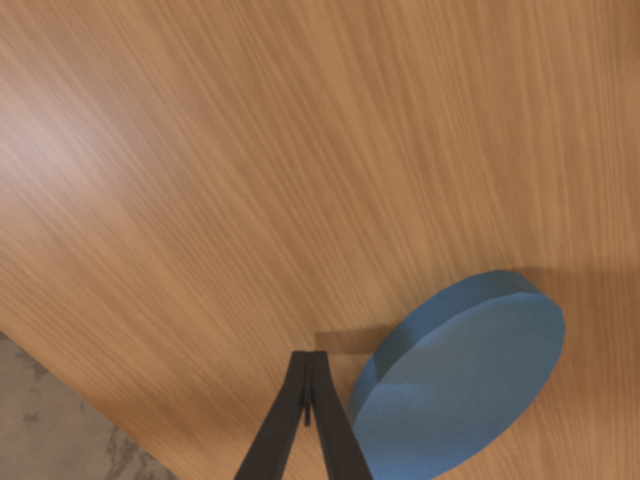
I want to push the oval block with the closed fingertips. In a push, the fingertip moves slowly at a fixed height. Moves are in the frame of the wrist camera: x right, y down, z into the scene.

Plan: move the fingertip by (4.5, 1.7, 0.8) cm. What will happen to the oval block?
It slides along with almost no turn.

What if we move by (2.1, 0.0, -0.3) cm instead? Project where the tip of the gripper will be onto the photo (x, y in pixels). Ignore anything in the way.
(359, 365)

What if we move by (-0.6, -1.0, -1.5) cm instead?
(291, 351)

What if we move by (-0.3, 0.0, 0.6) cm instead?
(304, 356)
